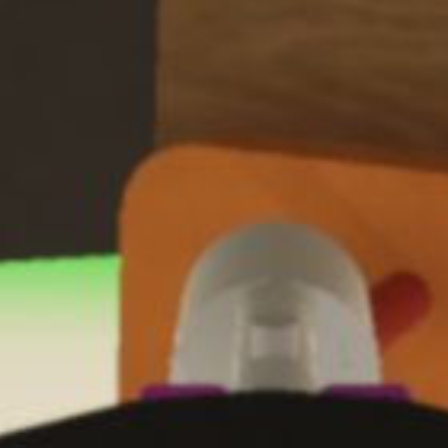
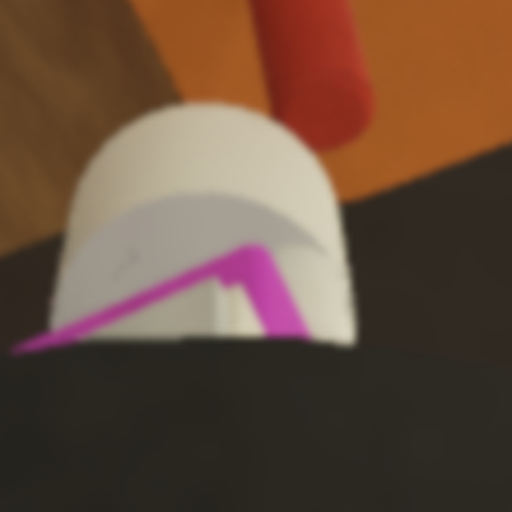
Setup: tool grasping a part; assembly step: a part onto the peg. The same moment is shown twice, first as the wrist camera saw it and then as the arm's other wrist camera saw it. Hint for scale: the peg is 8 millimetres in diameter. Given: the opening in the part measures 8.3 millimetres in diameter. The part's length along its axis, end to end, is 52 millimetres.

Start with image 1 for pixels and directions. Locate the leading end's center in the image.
[275, 309]
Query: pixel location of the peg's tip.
[295, 383]
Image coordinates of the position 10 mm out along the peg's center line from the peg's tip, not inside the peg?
[262, 409]
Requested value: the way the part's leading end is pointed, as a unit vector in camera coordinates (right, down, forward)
[0.01, -0.35, 0.94]
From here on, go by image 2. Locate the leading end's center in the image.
[204, 232]
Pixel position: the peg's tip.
[324, 118]
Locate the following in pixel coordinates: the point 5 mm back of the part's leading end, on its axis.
[204, 255]
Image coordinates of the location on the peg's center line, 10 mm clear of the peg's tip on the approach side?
[343, 200]
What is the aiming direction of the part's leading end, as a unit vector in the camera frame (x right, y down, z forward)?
[0.01, -0.35, 0.94]
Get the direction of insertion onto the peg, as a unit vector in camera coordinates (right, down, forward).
[-0.09, -0.66, 0.75]
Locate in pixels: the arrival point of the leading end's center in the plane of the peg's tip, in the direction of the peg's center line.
[194, 167]
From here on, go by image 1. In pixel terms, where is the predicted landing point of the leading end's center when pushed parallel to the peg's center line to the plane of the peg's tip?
[301, 293]
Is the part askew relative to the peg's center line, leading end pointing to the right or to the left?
left
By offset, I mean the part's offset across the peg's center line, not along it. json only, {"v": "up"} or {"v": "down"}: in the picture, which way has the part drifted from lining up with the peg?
{"v": "up"}
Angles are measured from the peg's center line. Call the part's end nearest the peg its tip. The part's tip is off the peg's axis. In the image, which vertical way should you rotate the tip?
Down
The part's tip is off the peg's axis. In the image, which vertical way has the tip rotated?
Up
